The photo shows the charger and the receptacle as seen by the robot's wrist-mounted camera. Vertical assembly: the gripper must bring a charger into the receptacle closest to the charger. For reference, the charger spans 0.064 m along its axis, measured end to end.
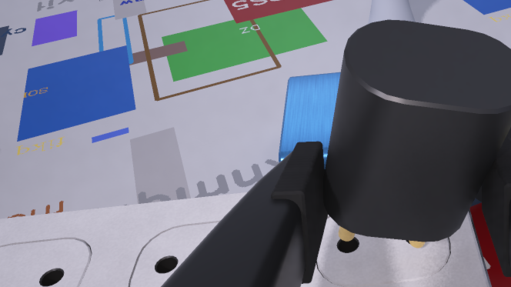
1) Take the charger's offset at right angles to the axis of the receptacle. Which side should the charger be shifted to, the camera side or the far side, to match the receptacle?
The far side, 4.0 mm.

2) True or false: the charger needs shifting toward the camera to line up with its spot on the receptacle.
False

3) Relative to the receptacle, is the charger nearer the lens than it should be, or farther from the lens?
Nearer

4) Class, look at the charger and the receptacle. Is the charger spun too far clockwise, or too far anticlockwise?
clockwise

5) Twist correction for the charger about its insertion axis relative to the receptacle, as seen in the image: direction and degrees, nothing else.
counterclockwise 5°

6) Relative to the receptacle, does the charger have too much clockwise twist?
Yes.

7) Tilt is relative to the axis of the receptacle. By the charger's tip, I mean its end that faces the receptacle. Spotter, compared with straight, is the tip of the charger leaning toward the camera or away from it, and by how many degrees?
Away from the camera, 14°

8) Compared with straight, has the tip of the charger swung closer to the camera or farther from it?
farther

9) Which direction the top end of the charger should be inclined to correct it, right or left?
It should be inclined to the left.
